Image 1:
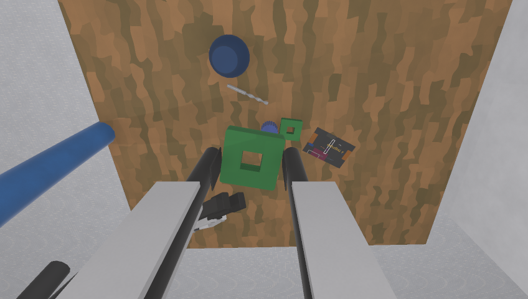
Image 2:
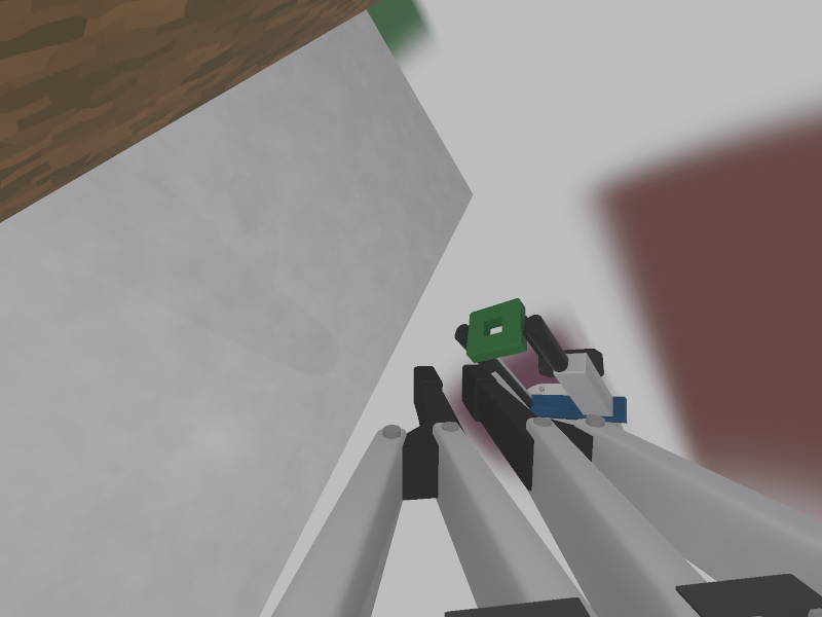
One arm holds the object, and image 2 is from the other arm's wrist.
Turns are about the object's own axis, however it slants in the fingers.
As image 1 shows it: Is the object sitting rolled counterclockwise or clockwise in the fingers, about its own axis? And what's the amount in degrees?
11° clockwise
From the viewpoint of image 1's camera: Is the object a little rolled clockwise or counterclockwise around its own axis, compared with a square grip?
clockwise
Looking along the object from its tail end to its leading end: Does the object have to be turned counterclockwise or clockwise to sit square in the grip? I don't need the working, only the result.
counterclockwise
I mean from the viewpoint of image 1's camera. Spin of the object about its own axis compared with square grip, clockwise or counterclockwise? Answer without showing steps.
clockwise
